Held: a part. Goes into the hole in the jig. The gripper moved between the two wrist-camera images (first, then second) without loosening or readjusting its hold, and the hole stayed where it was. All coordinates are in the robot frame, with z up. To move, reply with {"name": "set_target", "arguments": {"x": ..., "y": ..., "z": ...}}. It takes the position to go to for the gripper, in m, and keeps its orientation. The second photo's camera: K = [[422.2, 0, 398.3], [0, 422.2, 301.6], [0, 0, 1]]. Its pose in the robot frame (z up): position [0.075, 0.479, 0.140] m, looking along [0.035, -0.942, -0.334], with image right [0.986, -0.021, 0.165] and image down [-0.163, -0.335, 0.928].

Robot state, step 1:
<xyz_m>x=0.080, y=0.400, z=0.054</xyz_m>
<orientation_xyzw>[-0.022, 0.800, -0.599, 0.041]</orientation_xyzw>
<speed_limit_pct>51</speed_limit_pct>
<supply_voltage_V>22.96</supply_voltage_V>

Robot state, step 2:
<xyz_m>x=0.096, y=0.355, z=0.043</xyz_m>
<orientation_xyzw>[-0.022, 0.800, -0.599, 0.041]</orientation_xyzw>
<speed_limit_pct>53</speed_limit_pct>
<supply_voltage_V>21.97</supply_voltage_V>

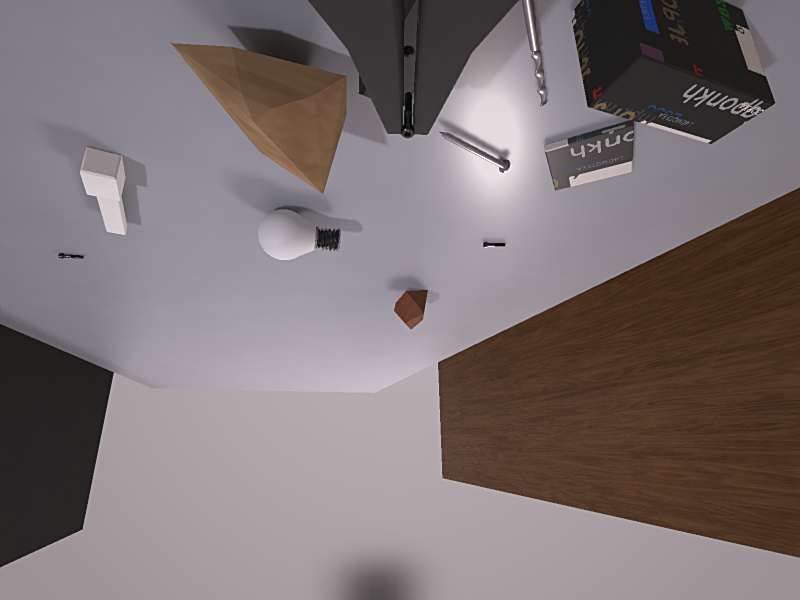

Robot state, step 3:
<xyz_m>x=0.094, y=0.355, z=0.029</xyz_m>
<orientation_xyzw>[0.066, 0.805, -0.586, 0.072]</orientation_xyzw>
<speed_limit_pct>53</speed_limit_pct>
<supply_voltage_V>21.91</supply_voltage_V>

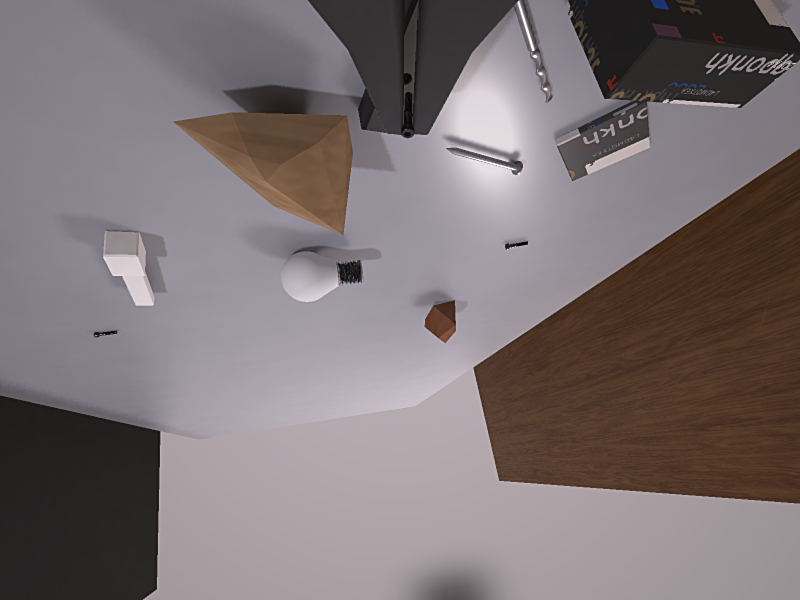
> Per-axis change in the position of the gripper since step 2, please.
x=-0.002, y=0.000, z=-0.014

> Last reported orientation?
[0.066, 0.805, -0.586, 0.072]

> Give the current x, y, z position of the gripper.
x=0.094, y=0.355, z=0.029

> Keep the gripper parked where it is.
{"name": "set_target", "arguments": {"x": 0.094, "y": 0.355, "z": 0.029}}
